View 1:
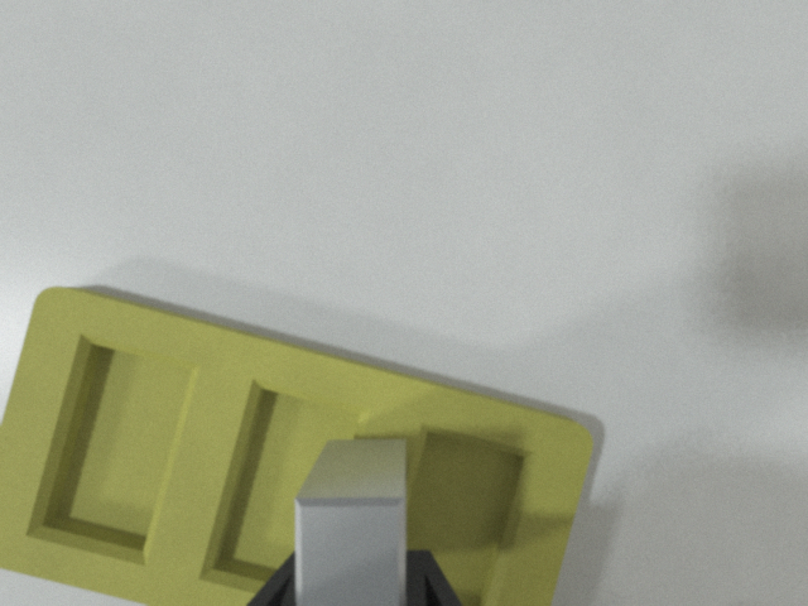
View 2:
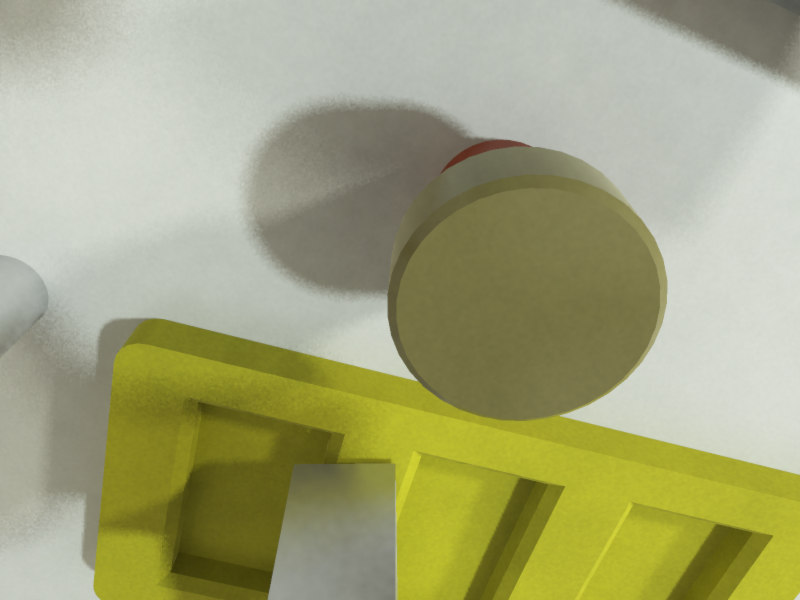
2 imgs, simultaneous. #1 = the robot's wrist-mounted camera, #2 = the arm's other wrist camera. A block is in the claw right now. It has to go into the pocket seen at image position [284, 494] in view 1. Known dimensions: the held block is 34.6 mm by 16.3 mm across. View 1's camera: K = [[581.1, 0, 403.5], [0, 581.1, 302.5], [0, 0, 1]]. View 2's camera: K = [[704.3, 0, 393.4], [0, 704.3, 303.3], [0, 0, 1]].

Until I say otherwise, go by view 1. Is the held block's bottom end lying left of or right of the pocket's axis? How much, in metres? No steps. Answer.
0.0184 m right

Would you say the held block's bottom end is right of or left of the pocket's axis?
Right

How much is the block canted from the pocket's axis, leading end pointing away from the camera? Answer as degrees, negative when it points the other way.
-1

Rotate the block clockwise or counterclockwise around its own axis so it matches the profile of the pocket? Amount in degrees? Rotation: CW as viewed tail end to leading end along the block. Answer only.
16 degrees clockwise

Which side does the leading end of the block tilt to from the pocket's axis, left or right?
Right
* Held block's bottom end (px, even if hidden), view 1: (368, 519)
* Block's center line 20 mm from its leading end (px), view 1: (360, 562)
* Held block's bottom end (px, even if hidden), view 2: (349, 538)
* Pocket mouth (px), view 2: (450, 561)
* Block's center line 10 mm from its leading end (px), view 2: (345, 585)
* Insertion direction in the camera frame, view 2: [0.04, -0.46, 0.89]
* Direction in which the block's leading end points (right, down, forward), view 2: [0.00, -0.46, 0.89]
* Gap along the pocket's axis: 0.0005 m
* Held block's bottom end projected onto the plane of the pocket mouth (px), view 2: (349, 536)
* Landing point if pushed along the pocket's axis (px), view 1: (368, 518)

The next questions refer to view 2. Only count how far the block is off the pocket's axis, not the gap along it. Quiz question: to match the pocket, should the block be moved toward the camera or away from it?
Away from it

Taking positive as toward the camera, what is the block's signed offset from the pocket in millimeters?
+5.0 mm

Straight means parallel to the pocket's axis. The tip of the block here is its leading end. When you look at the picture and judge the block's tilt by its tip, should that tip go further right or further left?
The tip should go further right.
